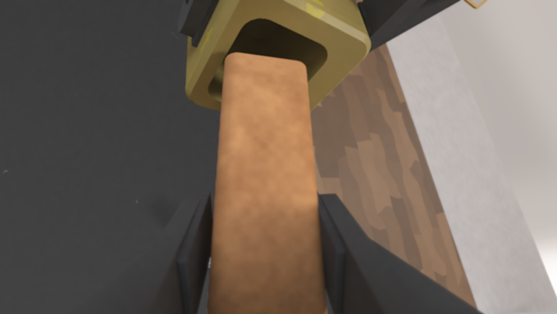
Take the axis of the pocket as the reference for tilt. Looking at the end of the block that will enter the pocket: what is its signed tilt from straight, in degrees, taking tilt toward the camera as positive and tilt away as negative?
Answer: 2.4°
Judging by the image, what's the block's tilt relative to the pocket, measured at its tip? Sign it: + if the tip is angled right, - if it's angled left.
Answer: 4.7°
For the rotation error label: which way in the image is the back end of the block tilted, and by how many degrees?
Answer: Left, 4.7°
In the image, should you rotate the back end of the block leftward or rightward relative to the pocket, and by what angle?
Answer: Rightward, 4.7°
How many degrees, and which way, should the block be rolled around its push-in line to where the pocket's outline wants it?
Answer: 20.1° clockwise.
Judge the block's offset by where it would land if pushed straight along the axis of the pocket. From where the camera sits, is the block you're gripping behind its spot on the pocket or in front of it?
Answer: Behind
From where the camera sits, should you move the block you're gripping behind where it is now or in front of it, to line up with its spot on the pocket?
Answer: In front
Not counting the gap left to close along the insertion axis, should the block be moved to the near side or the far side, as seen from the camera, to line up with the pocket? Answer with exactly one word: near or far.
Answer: near
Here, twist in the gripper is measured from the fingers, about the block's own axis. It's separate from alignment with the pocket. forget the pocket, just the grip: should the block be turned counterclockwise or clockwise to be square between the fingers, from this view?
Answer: counterclockwise
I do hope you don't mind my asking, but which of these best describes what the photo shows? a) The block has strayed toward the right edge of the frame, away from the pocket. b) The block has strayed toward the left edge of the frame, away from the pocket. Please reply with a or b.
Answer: b
